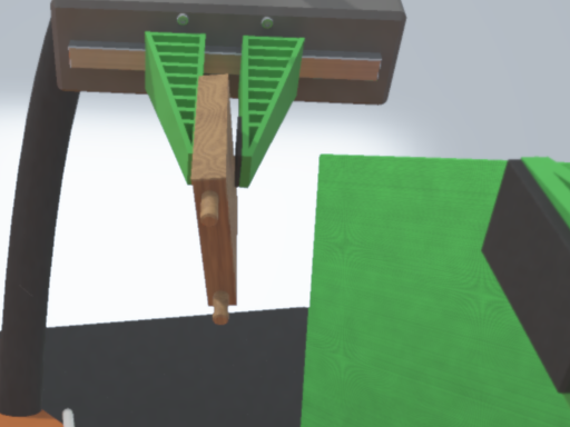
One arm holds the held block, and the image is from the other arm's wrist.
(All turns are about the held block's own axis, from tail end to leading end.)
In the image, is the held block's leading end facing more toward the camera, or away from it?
Toward

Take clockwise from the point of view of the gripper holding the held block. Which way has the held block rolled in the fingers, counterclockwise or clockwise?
Clockwise

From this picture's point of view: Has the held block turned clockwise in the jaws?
No

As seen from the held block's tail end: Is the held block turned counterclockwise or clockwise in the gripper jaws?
Clockwise

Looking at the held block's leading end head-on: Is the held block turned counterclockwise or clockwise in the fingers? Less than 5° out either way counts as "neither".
Counterclockwise
